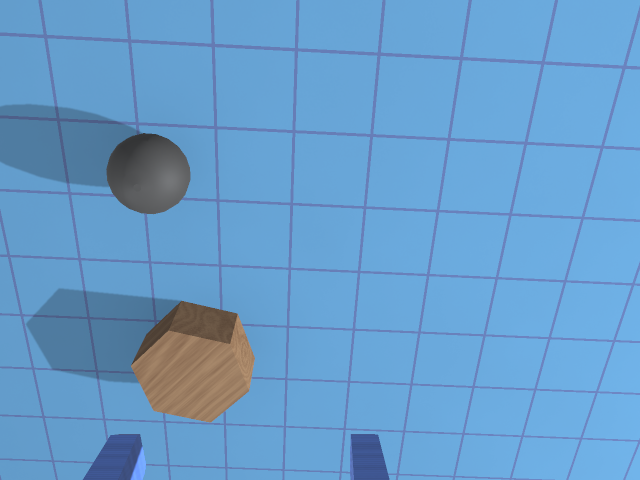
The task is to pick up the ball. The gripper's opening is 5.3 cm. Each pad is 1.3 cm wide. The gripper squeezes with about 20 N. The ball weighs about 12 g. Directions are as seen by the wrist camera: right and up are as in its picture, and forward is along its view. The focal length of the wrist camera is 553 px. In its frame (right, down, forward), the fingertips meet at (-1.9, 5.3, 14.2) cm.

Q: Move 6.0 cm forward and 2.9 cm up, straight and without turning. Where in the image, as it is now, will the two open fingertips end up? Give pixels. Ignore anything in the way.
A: (196, 308) and (341, 308)

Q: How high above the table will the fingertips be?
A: 6.8 cm

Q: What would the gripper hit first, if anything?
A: Nothing

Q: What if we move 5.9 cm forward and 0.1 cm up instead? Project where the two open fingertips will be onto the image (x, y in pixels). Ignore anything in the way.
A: (194, 384) and (341, 384)

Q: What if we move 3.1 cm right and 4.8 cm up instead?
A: (265, 262) and (472, 261)
